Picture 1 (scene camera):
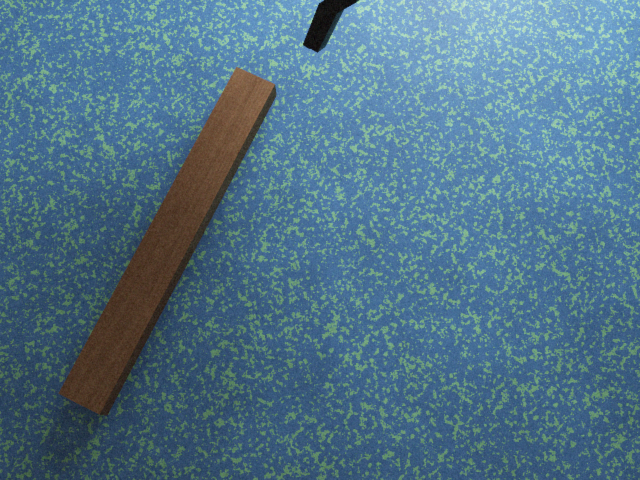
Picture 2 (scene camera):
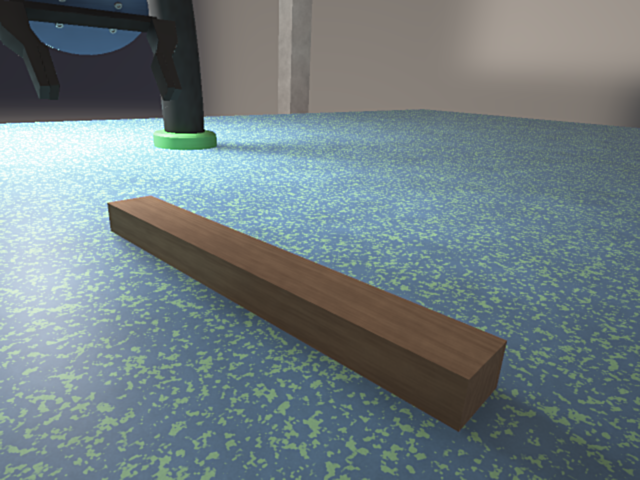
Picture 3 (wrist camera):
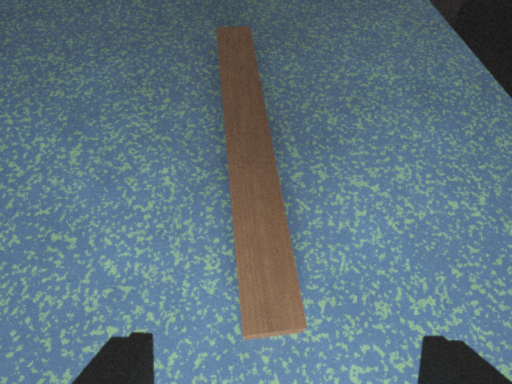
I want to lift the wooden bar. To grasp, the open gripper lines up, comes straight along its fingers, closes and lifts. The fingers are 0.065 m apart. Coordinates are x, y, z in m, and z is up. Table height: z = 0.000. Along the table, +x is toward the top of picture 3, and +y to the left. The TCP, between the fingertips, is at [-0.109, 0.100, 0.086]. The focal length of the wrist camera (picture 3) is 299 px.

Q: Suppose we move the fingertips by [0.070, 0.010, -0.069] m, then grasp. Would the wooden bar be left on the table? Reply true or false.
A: false

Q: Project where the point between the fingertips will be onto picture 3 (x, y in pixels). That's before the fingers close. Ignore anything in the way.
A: [249, 223]
